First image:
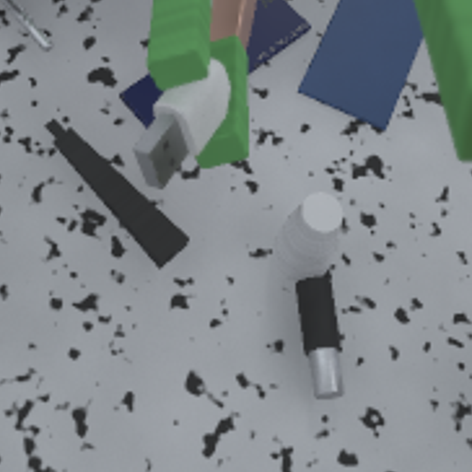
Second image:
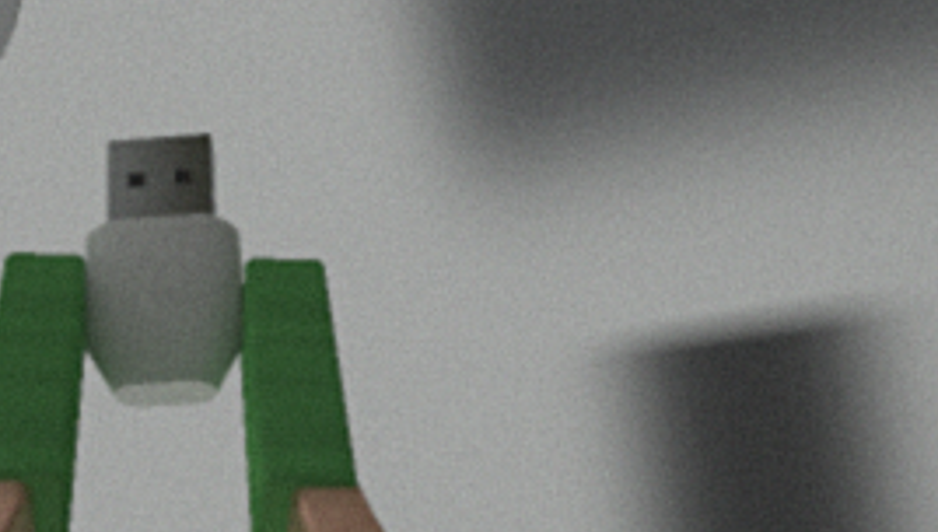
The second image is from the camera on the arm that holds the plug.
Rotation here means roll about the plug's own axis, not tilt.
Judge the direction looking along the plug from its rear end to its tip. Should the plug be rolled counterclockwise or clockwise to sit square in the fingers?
clockwise
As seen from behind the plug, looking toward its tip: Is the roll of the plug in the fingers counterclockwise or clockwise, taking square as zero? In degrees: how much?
7.4° counterclockwise
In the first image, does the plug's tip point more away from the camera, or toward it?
toward
